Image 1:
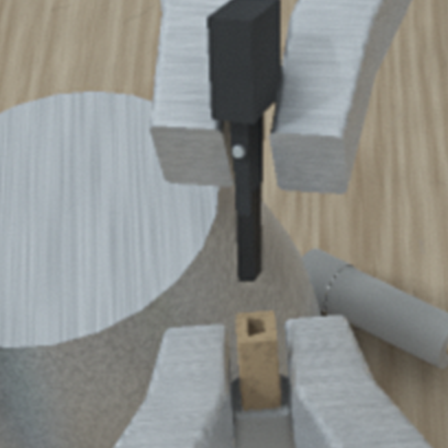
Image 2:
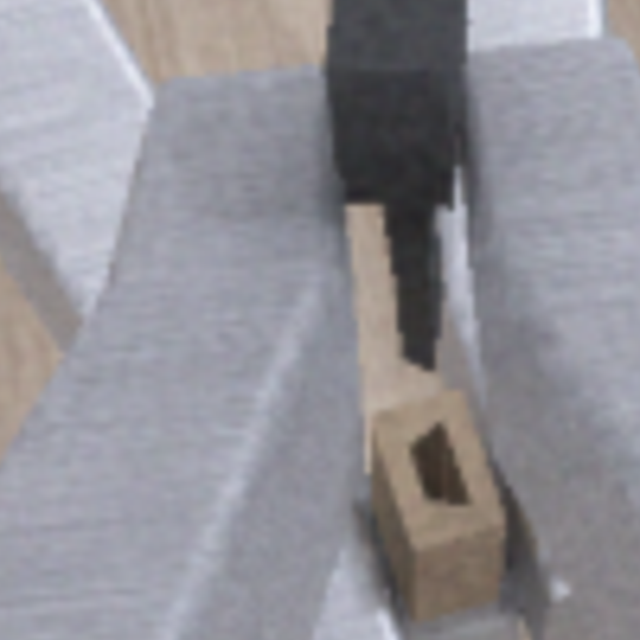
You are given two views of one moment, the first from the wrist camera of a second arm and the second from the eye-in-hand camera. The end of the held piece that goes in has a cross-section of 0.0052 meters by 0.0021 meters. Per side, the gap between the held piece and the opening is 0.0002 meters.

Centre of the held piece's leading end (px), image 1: (251, 275)
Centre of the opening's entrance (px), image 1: (256, 326)
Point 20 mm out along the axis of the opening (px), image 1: (246, 200)
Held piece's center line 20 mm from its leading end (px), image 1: (248, 141)
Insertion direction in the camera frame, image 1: [0.04, 0.90, 0.43]
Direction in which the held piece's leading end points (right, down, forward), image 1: [0.00, 0.89, 0.45]
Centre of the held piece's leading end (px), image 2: (421, 335)
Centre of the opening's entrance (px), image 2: (437, 468)
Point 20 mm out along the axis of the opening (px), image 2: (442, 313)
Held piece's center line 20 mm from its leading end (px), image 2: (408, 159)
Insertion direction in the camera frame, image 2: [-0.03, 0.55, 0.83]
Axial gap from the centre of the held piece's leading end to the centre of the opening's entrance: 10.1 mm
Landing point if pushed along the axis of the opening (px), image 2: (419, 411)
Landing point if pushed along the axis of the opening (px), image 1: (256, 339)
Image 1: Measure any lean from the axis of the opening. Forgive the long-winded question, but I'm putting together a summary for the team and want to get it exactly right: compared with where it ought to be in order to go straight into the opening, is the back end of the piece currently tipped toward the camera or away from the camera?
Toward
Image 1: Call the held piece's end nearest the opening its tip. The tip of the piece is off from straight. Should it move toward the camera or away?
toward
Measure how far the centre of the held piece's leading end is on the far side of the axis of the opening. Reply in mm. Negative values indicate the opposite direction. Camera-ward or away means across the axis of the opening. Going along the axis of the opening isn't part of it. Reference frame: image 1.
-3.7
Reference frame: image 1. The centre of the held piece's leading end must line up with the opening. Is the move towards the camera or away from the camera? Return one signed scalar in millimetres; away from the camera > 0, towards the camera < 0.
+3.7
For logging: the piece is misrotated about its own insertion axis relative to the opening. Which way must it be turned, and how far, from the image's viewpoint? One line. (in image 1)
counterclockwise 22 degrees
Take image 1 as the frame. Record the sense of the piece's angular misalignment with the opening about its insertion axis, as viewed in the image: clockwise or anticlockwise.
clockwise
